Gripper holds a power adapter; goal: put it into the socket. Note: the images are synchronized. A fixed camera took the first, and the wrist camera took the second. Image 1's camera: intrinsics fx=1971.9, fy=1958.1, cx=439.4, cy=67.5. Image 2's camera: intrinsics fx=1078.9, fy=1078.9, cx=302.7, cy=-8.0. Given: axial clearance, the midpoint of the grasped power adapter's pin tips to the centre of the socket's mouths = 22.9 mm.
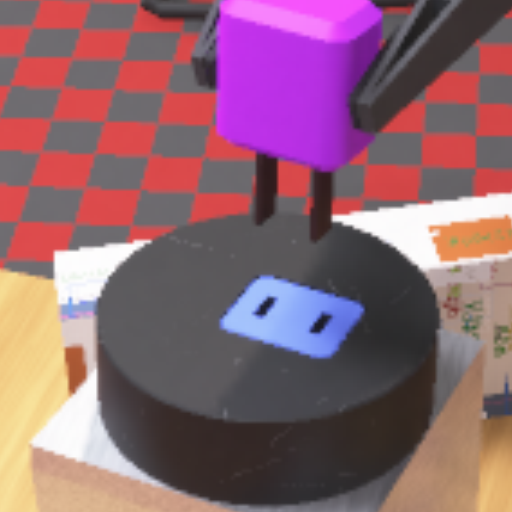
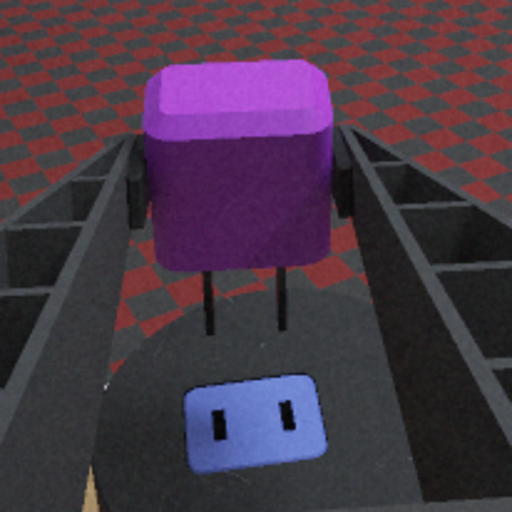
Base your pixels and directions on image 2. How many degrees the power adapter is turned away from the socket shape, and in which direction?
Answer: 4° clockwise
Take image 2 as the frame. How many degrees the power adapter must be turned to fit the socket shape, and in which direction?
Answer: 4° counterclockwise
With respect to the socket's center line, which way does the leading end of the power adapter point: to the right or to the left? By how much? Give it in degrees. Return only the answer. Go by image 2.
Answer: left, 1°
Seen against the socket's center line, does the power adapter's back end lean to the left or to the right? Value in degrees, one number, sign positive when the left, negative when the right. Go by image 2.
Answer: -1
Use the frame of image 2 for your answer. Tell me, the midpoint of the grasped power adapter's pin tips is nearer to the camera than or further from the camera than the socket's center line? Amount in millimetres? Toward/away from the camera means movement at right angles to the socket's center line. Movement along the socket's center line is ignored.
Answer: further, 1 mm
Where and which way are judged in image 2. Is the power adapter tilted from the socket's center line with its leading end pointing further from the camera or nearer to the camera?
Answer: further
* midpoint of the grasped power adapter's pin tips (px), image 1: (292, 227)
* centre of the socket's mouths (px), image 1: (293, 315)
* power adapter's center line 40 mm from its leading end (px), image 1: (299, 48)
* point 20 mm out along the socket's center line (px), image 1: (294, 236)
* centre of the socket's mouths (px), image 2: (253, 420)
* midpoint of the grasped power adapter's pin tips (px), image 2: (246, 321)
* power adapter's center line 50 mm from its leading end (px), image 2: (237, 90)
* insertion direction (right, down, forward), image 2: [0.03, 0.90, 0.43]
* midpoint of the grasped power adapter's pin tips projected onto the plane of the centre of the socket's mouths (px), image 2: (252, 415)
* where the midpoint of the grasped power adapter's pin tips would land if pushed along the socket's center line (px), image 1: (290, 318)
